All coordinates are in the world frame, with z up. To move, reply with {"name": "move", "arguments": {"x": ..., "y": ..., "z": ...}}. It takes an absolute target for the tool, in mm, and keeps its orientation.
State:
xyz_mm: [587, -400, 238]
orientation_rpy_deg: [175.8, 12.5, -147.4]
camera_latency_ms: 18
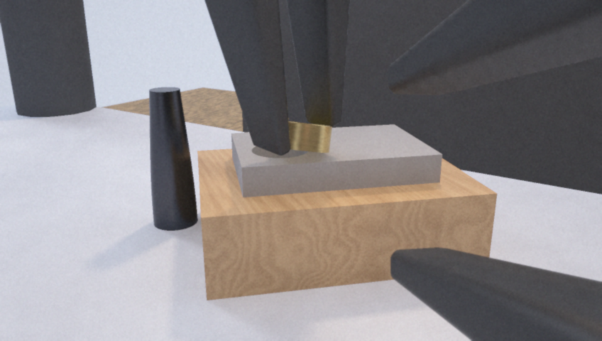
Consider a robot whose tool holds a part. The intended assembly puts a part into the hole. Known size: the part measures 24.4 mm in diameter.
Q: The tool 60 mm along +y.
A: {"name": "move", "arguments": {"x": 587, "y": -340, "z": 238}}

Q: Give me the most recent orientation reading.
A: [175.8, 12.5, -147.4]
